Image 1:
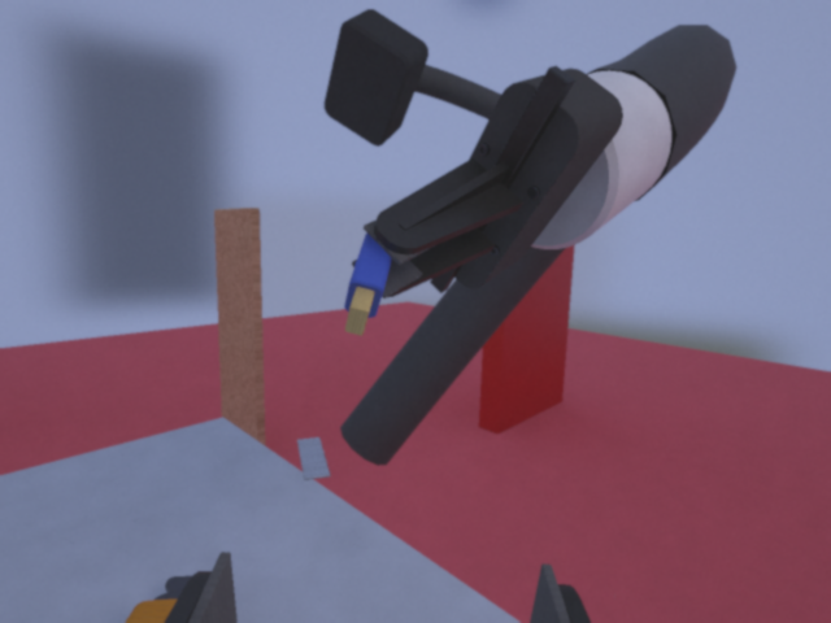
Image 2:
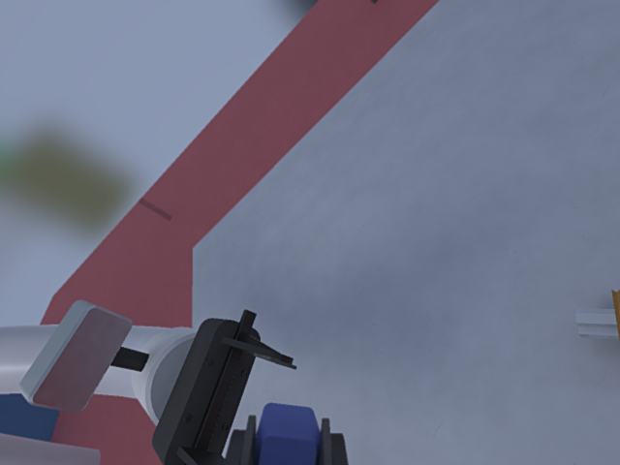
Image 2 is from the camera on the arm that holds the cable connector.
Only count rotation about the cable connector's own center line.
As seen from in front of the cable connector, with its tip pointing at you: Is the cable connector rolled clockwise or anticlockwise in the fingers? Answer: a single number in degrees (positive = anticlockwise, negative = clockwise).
+4
